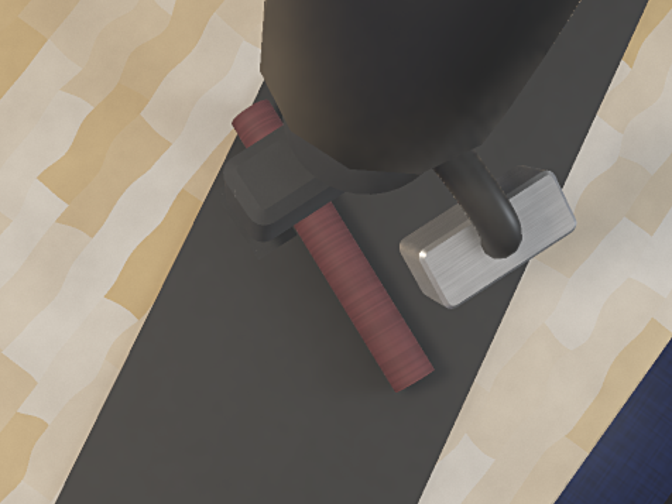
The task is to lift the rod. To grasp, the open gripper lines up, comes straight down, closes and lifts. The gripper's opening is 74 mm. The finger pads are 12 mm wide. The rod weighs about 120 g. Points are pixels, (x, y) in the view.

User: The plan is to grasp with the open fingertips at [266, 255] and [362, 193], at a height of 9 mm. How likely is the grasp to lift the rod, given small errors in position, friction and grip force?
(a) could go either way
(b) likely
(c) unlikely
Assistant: b
